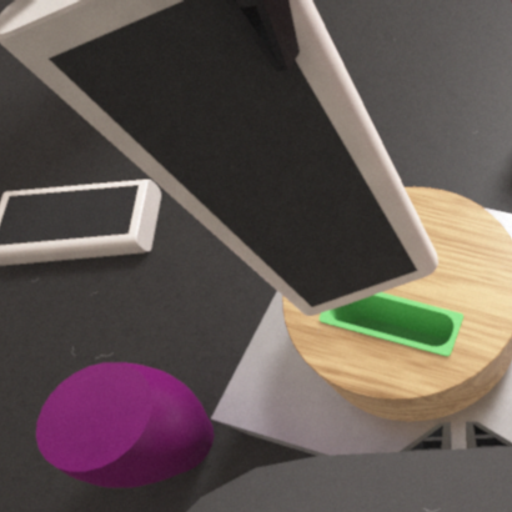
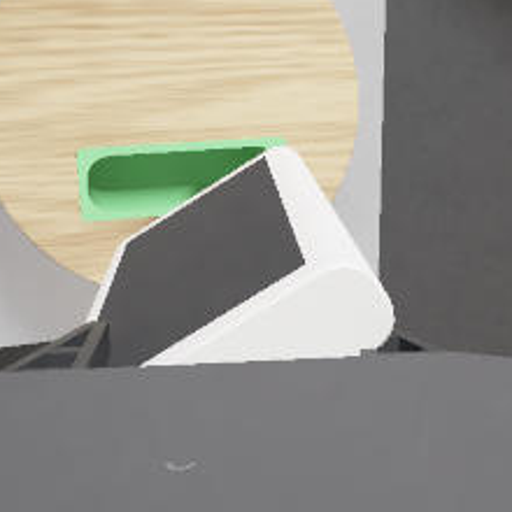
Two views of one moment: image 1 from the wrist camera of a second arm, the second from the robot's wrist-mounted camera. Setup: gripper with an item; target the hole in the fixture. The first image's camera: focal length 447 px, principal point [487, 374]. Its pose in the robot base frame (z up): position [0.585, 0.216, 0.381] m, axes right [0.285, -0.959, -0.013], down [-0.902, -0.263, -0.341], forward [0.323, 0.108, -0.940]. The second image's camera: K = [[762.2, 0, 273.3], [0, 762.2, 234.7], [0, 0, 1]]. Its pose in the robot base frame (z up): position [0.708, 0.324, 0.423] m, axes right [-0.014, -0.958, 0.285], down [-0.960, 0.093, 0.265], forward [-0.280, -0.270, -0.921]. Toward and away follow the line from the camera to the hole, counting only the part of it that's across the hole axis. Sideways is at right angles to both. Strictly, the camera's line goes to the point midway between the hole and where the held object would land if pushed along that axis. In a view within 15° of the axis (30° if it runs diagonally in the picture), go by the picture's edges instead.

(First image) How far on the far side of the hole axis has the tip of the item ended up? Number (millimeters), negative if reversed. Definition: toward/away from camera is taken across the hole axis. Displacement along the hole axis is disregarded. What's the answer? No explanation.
-2.4
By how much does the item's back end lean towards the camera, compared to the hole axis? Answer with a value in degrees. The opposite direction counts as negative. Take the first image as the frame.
-8.8
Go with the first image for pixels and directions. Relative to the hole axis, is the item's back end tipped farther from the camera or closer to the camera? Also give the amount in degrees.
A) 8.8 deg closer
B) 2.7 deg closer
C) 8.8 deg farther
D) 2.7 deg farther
C
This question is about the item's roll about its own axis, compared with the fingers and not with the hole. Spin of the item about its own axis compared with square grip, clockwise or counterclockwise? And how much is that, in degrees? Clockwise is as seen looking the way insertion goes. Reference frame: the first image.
counterclockwise, 30.9 deg
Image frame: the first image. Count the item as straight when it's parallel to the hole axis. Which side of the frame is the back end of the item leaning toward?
Left
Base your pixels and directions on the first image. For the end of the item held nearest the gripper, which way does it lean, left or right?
left
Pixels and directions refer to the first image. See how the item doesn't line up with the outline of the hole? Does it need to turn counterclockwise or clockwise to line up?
clockwise
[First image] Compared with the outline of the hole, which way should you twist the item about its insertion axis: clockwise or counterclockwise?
Twist it clockwise.
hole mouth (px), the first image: [391, 317]
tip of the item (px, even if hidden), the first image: [368, 281]
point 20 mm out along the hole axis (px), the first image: [380, 294]
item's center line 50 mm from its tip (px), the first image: [286, 176]
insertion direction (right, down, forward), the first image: [0.01, 0.34, 0.94]
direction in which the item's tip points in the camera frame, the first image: [0.21, 0.40, 0.89]
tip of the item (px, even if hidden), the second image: [211, 217]
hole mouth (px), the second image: [186, 178]
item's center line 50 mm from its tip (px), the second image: [210, 281]
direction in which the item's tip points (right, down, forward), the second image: [-0.08, -0.27, 0.96]
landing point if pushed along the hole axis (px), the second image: [187, 189]
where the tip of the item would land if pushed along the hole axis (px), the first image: [388, 323]
